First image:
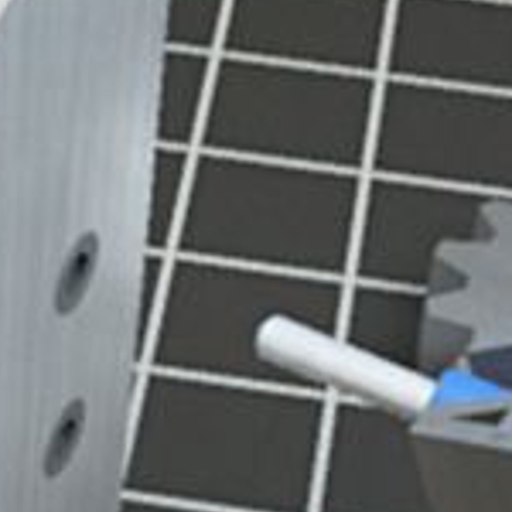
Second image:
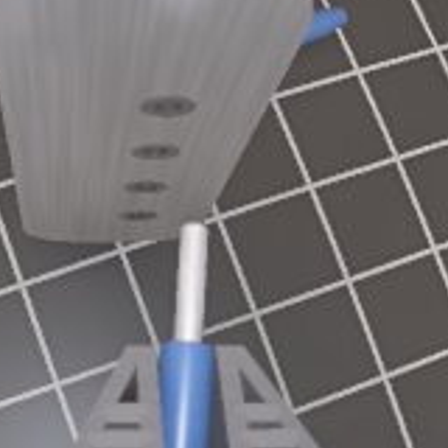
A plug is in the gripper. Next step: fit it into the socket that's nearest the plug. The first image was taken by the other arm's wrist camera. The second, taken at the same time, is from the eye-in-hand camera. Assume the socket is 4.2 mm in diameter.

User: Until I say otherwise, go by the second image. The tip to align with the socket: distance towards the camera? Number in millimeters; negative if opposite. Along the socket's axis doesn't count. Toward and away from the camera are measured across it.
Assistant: 2.3
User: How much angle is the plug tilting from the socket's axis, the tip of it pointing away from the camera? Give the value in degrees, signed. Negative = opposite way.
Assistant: 2.7
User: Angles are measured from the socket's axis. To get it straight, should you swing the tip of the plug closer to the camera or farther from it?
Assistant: closer
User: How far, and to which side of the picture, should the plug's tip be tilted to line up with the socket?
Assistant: 5.0° to the left
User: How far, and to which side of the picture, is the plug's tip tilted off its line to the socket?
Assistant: 5.0° to the right
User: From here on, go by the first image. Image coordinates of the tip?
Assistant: x=264, y=334
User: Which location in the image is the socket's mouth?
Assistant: x=76, y=273
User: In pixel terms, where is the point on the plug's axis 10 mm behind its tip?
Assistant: x=359, y=375
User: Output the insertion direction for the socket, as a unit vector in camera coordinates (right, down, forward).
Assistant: [-0.86, -0.35, 0.38]
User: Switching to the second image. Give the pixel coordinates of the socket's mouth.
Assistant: x=168, y=106
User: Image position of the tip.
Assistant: x=194, y=225
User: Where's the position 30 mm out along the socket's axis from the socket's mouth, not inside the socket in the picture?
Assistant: x=174, y=306
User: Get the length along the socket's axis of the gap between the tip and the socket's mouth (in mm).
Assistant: 17.8
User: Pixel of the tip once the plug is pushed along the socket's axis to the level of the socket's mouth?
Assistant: x=189, y=111
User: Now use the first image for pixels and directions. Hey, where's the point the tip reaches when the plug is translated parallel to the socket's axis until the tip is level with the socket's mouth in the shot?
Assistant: x=93, y=269
